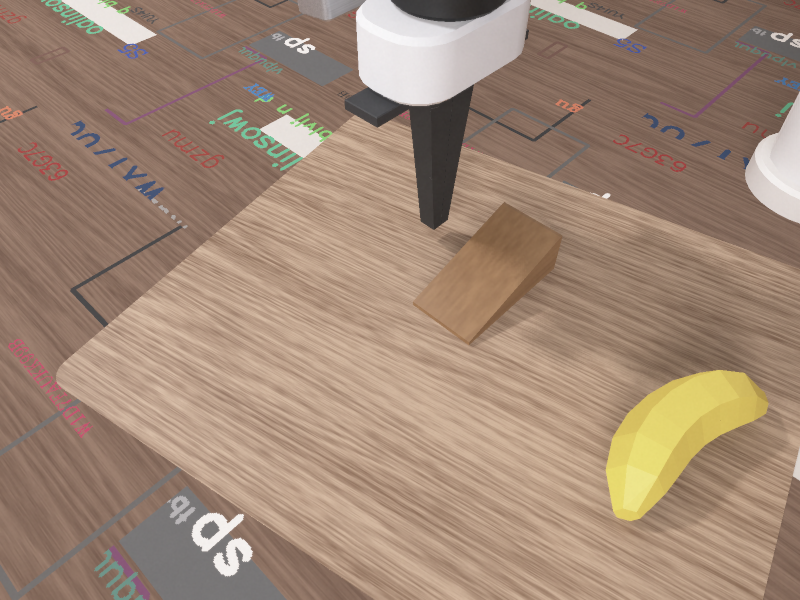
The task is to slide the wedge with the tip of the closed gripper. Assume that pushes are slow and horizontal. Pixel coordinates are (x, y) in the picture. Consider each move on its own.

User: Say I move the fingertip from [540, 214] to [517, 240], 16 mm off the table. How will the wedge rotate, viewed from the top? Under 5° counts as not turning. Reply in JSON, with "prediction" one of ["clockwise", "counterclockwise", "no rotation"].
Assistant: {"prediction": "no rotation"}

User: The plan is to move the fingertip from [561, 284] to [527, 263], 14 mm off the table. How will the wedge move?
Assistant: It slides, and turns counterclockwise by about 5° (seen from above).

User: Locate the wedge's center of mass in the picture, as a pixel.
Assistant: [498, 265]

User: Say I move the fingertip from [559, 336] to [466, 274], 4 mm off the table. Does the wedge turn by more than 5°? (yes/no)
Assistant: yes

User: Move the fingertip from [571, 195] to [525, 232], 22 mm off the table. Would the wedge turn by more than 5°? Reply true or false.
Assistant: false

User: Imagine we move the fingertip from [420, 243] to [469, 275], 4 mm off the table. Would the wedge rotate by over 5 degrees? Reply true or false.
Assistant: true

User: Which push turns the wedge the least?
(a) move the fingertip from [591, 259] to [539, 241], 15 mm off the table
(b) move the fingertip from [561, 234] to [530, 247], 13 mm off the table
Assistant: (b)

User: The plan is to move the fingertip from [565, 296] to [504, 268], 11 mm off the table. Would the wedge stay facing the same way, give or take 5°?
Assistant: Yes.

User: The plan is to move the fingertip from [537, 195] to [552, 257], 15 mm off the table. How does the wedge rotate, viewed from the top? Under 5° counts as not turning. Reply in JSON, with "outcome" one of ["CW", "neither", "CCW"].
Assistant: {"outcome": "CW"}

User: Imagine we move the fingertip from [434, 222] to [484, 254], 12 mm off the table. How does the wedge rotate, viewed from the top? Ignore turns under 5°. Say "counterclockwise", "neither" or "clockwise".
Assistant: neither
